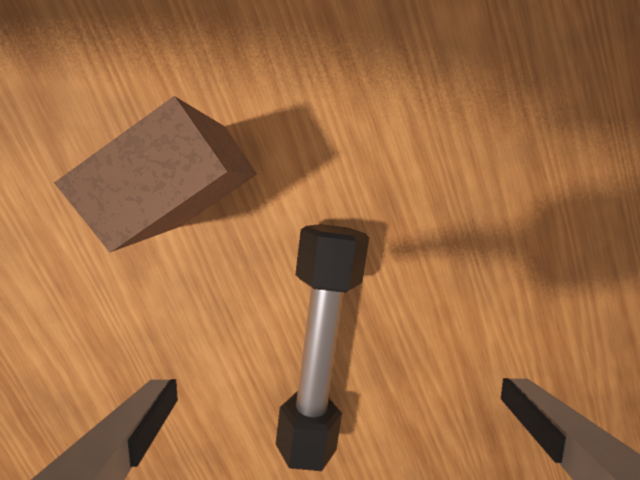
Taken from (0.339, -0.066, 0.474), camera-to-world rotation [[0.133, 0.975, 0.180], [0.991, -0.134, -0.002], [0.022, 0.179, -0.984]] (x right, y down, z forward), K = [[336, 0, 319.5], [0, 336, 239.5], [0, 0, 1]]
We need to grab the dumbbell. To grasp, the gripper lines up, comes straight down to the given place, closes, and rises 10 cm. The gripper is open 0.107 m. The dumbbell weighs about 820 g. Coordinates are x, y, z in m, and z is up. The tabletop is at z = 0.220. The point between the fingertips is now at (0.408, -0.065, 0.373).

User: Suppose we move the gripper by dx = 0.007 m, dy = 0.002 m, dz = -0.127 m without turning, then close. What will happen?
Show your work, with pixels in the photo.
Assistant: Open fingertips: (253, 286) and (405, 286)
Their height above the table: 0.026 m
Way in: clear.
The fingers overlap it by 0.016 m from their tips.
They meet a corner or a slope.
That's too steep for friction to hold.
Answer: It slips out of the fingers as they lift.

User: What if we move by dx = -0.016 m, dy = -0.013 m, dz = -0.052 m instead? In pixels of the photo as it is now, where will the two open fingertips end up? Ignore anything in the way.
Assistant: (187, 294) and (412, 295)

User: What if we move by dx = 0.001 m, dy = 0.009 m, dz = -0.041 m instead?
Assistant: (233, 332) and (469, 332)

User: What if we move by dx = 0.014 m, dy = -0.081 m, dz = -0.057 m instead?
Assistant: (68, 366) and (281, 366)

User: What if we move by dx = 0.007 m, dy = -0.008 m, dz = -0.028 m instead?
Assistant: (189, 363) and (446, 363)
